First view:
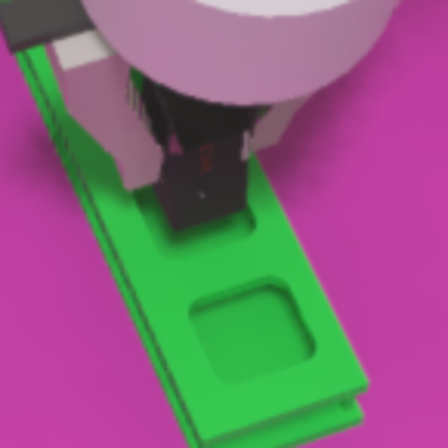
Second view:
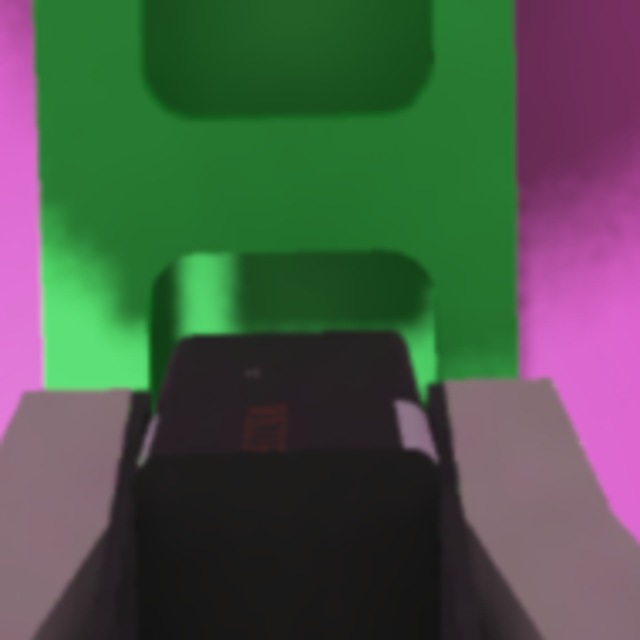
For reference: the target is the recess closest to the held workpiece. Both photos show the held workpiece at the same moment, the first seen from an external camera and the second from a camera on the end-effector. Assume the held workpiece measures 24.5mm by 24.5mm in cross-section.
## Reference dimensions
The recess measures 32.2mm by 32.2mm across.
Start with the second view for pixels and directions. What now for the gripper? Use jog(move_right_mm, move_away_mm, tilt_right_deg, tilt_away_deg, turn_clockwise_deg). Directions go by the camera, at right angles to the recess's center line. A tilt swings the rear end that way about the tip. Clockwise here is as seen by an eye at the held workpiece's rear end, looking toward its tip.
jog(-0.1, -2.0, 0, 0, 0)
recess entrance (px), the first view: [194, 208]
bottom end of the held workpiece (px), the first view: [196, 189]
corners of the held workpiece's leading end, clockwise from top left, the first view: [144, 170], [219, 147], [249, 208], [173, 233]
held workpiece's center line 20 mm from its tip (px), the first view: [196, 148]
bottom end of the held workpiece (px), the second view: [293, 447]
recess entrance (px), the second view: [294, 395]
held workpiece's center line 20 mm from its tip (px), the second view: [291, 518]
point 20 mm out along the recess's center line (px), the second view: [292, 453]
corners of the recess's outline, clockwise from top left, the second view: [145, 255], [436, 248], [441, 533], [153, 540]
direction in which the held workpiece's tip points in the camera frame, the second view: [-0.02, -0.07, 1.00]
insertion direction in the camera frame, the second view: [-0.01, -0.07, 1.00]
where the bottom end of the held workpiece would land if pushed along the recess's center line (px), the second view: [294, 412]
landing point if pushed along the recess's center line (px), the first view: [196, 213]

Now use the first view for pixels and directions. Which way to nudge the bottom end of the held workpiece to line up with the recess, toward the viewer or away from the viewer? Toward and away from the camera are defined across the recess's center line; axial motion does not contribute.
away
